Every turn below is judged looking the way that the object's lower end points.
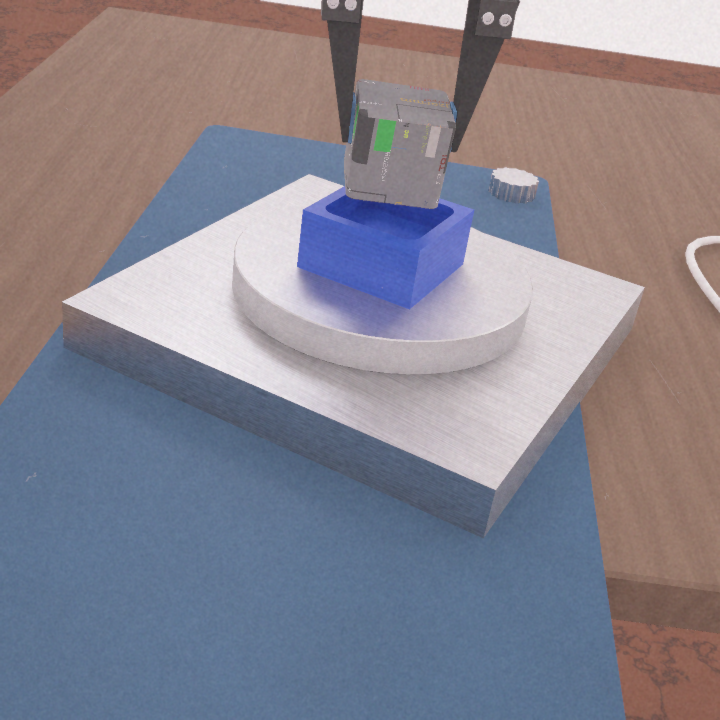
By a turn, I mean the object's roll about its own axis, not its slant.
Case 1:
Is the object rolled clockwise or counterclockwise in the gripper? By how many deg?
0°
